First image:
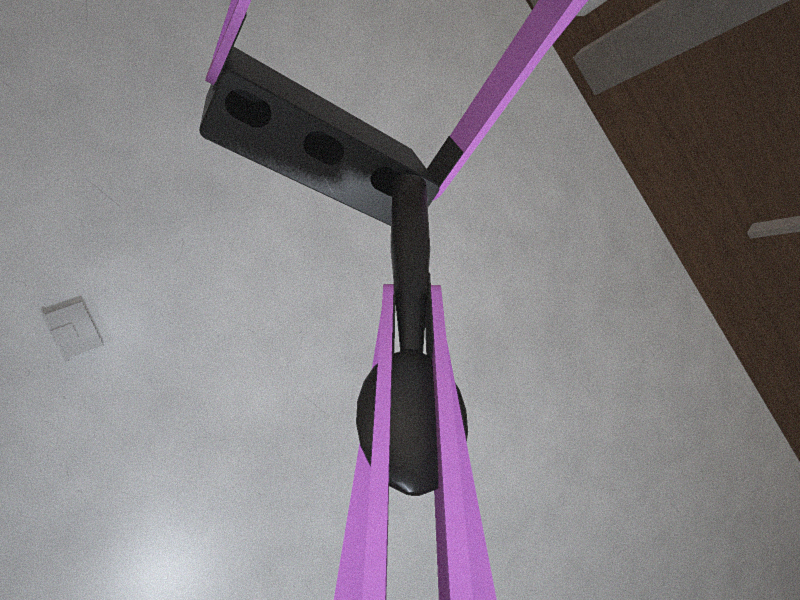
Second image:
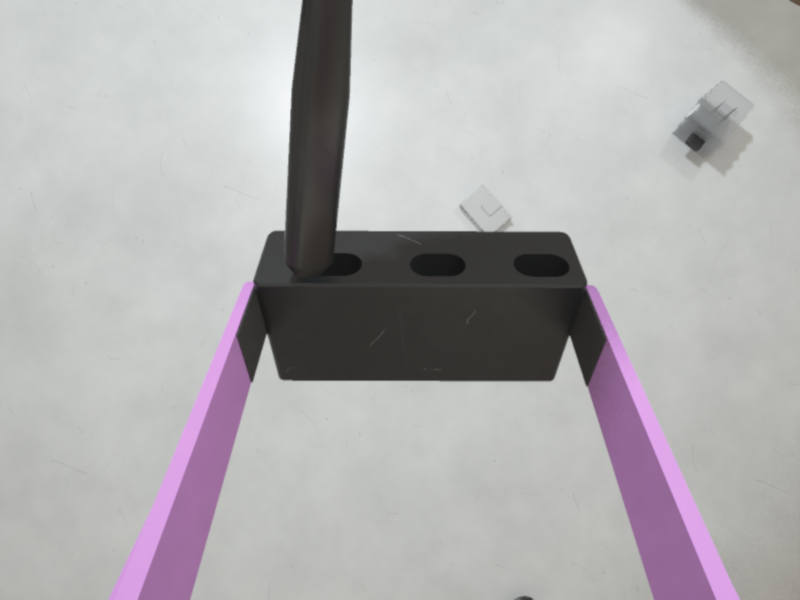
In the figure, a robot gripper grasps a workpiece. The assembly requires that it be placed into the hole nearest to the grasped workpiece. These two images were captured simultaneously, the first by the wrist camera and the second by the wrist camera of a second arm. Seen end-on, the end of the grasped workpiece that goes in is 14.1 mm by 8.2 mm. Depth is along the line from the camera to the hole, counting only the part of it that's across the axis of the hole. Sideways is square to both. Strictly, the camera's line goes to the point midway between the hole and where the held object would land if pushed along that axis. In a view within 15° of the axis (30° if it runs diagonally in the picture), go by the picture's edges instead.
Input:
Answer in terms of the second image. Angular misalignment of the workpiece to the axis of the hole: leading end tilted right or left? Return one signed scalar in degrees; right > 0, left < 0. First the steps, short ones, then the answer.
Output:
Leading end at (307, 272)
50 mm back along its center line: (321, 86)
If it were straight, that would be at (279, 97)
The difference has a component of 43.8 px right
At about 4.48 px/mm, that's 43.8 / 4.48 = 9.8 mm
Its rear end leans asin(9.8 / 50) = 11° that way, so its leading end points left
=> -11
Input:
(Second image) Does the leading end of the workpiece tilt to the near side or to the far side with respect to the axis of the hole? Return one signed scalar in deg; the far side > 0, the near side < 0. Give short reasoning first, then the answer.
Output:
If it were straight, the workpiece would be seen about 50° from end-on
It's seen about 61° from end-on
Its rear end leans 61 - 50 = 11° to the far side, so its leading end points to the near side
=> -11
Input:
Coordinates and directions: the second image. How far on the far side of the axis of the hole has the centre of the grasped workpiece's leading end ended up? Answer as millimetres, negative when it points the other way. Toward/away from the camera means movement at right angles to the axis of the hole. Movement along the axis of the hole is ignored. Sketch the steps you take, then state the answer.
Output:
The second image: leading end at (307, 272), hole at (334, 264)
The first image: leading end at (409, 179), hole at (388, 182)
Let g be the gap along the axis, d the offset away from the second image's camera, and s the offset to the right in the second image
s ≈ -7.8 mm
In the second image it looks -1.5 mm out along the axis: 0.77 g + 0.63 d + 0.02 s = -1.5
In the first image it looks 7.9 mm across the axis (right is positive): -0.74 d - 0.67 s = 7.9
Solving: g = 1.2 mm, d = -3.6 mm
=> -3.6
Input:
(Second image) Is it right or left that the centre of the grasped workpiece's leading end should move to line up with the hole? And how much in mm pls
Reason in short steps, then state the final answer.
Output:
Leading end at (307, 272), hole at (334, 264)
Gap along the axis ≈ 1.2 mm
Pushed straight in, it lands at (308, 275)
Its miss has a component of 27.0 px left
Scale that way ≈ 3.48 px/mm
Offset = 27.0 / 3.48 = 7.8 mm
=> right, 7.8 mm
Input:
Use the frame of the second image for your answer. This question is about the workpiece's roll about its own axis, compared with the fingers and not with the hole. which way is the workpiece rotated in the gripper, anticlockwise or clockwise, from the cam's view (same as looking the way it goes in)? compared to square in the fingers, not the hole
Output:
clockwise
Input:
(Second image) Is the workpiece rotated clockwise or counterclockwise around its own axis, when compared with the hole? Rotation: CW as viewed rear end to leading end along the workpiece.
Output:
counterclockwise
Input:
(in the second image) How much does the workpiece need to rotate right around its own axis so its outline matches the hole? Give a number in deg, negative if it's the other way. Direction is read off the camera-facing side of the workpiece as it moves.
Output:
-26
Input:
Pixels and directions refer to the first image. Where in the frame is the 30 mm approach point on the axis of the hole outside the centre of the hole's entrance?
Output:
(406, 213)
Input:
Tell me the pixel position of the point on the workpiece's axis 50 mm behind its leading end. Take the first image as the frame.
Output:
(410, 251)
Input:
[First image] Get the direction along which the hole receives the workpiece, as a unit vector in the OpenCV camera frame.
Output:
[-0.25, -0.58, 0.78]
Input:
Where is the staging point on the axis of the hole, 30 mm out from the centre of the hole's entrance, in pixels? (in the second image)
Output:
(323, 172)
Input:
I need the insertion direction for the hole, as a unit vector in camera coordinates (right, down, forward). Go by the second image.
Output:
[-0.01, 0.72, 0.69]
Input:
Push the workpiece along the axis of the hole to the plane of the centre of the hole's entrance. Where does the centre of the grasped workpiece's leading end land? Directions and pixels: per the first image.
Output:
(408, 178)
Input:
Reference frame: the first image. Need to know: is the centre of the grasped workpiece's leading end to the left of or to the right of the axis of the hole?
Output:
right
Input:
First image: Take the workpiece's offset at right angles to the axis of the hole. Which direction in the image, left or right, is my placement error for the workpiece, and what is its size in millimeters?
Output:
Right, 7.8 mm
